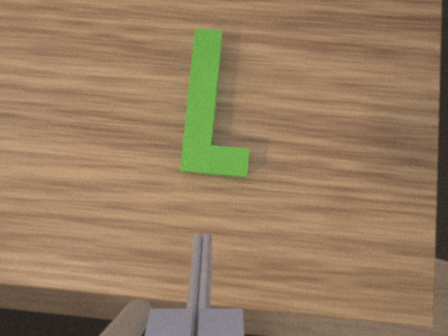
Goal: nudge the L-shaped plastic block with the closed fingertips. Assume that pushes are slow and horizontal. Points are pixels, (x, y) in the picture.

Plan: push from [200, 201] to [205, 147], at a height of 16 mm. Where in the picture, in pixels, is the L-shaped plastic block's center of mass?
[207, 114]

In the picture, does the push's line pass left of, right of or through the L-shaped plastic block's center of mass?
Through it

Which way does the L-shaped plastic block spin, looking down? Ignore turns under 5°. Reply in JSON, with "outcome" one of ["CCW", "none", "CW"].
{"outcome": "none"}
